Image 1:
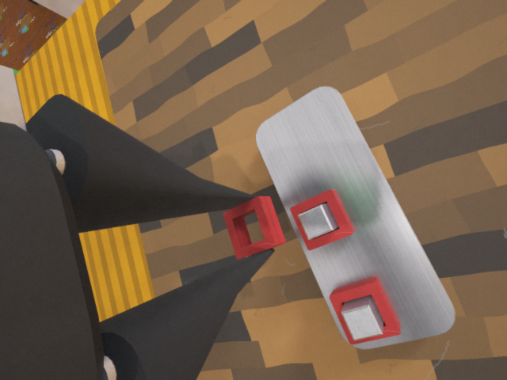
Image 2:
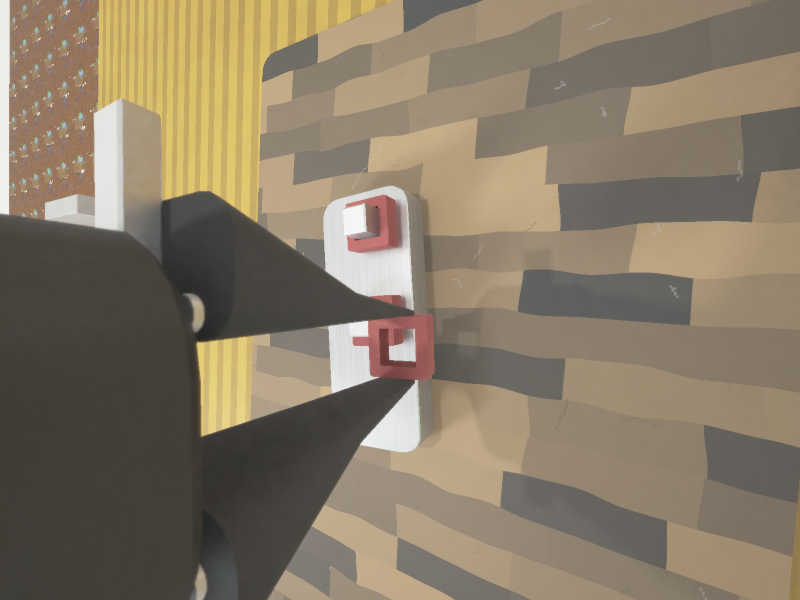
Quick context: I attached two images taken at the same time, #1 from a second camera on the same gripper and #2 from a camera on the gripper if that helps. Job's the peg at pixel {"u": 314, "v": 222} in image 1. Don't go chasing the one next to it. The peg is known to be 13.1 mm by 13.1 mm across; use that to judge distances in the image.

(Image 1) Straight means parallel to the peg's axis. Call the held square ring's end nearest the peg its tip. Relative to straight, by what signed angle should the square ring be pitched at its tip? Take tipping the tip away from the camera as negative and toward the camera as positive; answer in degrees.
-8.6°

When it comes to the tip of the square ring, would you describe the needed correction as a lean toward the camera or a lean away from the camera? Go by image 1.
Away

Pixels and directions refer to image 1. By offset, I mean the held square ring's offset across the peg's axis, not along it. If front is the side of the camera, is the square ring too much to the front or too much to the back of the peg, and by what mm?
Too much to the back, 27.0 mm.

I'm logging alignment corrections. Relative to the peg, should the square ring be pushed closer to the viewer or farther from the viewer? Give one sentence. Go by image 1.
It should be pushed closer to the viewer.

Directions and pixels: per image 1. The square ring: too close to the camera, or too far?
Too far

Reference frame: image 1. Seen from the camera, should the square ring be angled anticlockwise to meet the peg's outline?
Yes

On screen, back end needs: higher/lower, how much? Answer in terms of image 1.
Lower, 3.1°
